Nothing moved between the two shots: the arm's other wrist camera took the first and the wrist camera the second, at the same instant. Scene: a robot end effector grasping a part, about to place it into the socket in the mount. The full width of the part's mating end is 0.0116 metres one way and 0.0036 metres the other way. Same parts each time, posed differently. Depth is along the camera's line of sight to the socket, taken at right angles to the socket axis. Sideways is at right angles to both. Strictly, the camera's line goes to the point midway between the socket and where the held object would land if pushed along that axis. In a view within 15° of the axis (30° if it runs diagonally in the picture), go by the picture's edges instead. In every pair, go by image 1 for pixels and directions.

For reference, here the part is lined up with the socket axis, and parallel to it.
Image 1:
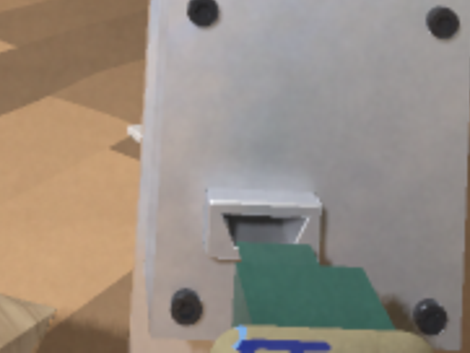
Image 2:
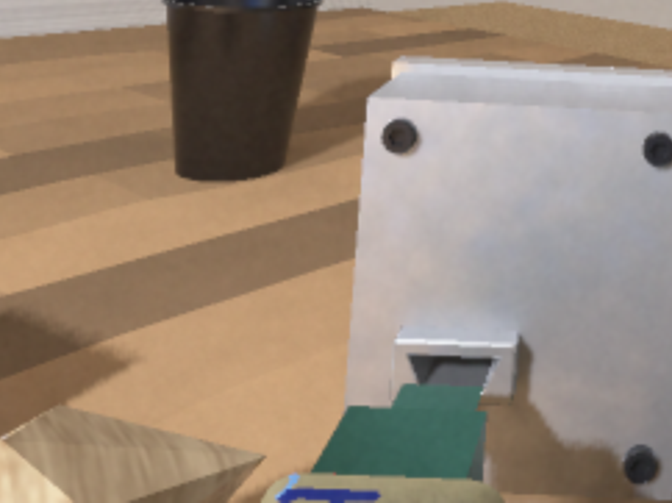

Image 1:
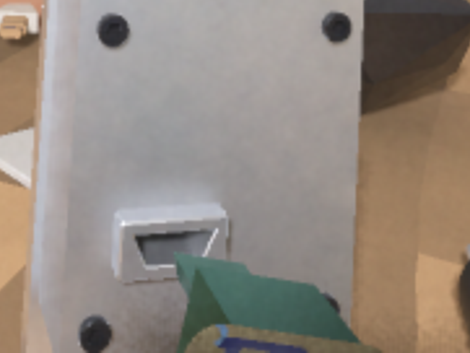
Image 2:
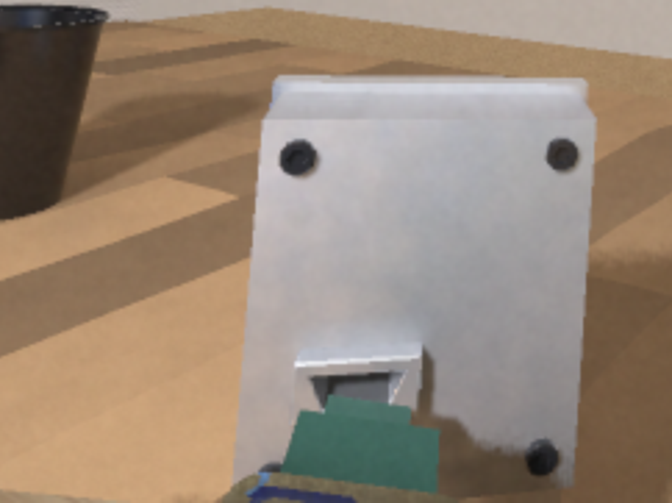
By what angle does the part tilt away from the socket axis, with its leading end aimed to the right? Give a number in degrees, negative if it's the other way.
+1

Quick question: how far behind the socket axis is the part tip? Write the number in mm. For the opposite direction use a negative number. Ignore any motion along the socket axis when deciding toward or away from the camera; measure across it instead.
0.0

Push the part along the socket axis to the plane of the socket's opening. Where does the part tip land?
(186, 239)

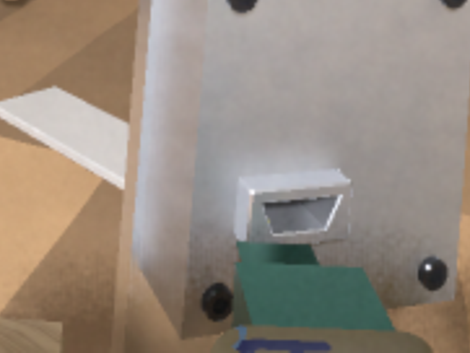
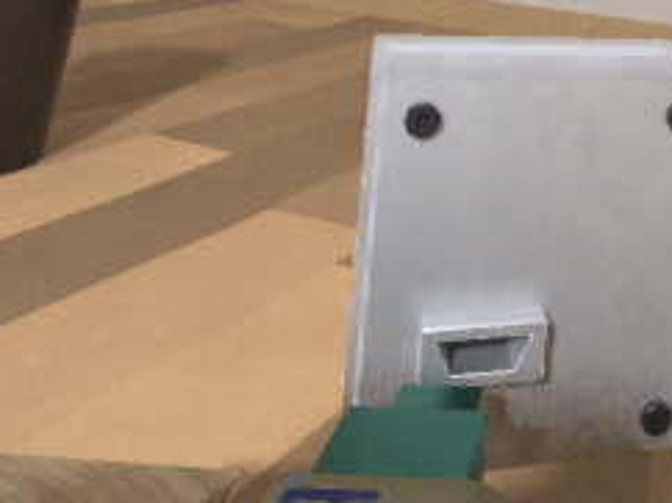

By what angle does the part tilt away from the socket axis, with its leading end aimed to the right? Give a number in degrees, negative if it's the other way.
+11

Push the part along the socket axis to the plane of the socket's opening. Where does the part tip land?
(266, 247)

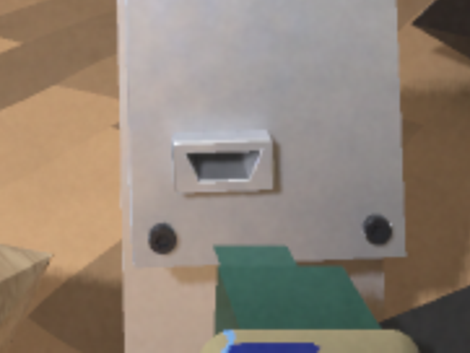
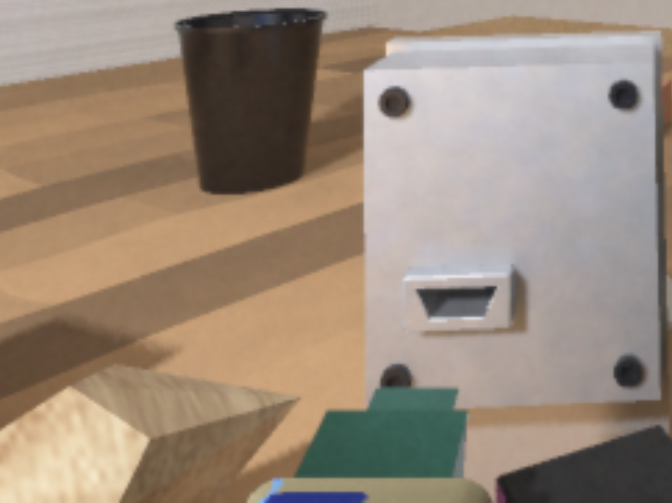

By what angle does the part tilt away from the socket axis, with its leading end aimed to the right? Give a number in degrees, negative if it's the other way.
-4

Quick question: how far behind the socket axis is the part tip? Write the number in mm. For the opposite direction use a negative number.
+1.7

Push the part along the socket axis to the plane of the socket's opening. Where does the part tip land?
(224, 176)
